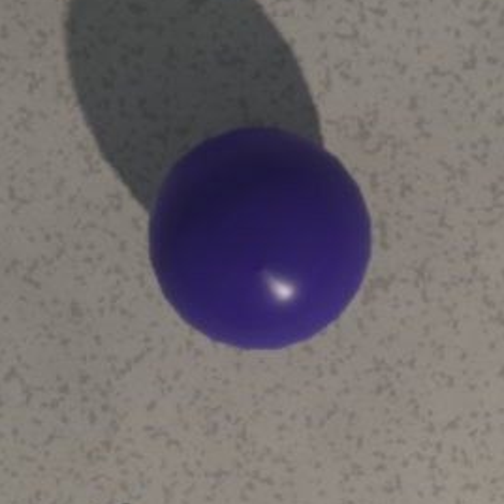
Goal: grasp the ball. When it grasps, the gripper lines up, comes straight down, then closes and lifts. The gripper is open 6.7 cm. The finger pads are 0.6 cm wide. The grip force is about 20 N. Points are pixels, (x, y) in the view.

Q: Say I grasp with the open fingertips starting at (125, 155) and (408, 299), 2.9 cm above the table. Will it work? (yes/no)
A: yes
